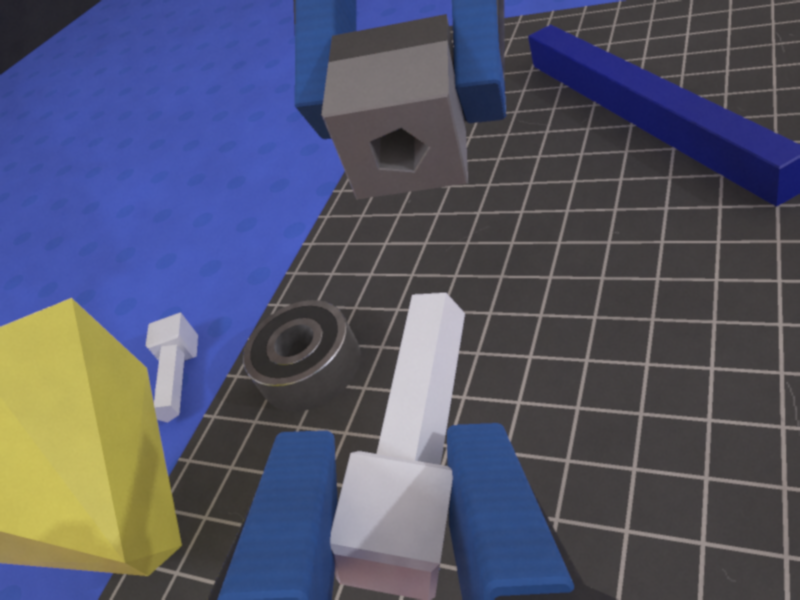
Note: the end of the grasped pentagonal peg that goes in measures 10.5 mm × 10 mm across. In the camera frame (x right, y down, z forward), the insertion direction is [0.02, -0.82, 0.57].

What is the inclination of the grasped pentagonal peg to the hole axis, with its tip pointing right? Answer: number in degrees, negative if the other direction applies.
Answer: 9.1
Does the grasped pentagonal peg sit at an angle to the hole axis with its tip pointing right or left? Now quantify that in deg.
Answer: right, 9.1°
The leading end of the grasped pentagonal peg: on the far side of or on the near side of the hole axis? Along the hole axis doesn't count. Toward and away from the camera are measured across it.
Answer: far side
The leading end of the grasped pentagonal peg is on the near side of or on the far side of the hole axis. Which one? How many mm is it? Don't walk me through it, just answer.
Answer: far side, 11.8 mm
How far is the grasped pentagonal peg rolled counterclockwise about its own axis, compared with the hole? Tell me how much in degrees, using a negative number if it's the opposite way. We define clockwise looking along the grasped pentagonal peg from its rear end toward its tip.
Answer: -13.0
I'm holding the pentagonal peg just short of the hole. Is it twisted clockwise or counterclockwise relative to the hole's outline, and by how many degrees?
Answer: Clockwise, 13.0 degrees.
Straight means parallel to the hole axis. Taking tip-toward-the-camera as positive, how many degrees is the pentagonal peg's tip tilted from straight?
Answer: -3.7 degrees
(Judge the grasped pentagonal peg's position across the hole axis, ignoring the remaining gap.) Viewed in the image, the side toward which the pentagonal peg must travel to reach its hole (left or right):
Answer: Left
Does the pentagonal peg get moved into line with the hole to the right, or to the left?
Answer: left
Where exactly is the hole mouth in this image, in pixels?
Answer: x=398, y=152
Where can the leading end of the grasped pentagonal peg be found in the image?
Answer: x=435, y=309
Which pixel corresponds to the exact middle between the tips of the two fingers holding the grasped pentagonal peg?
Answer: x=392, y=480
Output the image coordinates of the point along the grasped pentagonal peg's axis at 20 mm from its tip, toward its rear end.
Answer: x=417, y=400
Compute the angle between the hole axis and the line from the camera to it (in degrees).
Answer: 43.3°
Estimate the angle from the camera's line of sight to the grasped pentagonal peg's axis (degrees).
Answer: 52.3°
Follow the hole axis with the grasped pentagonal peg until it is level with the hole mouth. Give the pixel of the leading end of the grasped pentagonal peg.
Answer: x=434, y=194
